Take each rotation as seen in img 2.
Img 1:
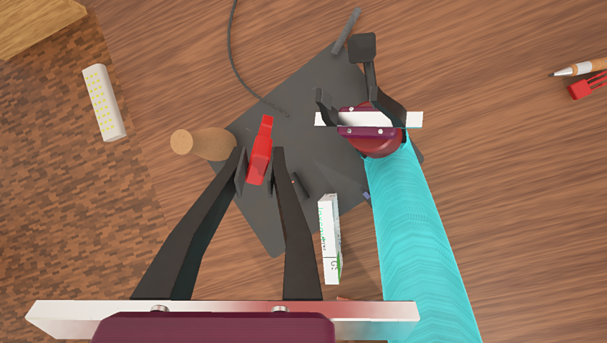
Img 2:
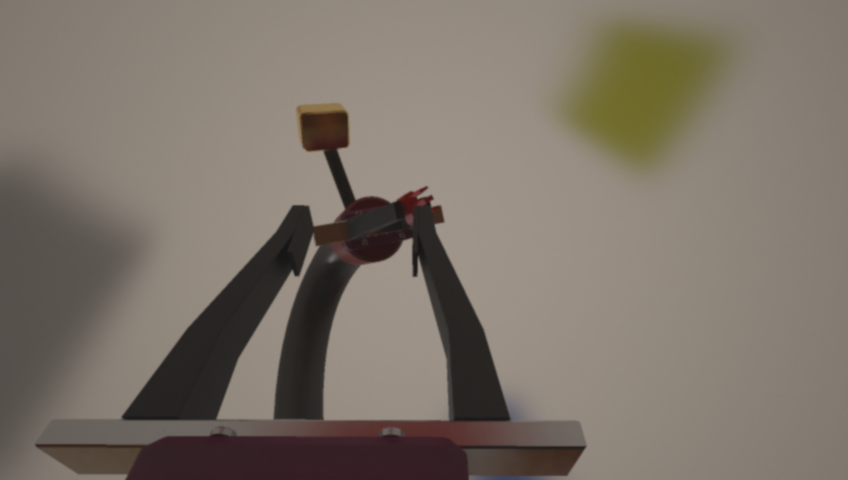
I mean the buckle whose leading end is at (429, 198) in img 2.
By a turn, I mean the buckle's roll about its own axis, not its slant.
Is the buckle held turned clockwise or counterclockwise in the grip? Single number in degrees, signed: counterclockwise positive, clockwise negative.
19.0

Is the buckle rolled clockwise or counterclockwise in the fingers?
counterclockwise

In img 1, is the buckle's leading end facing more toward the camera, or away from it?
away
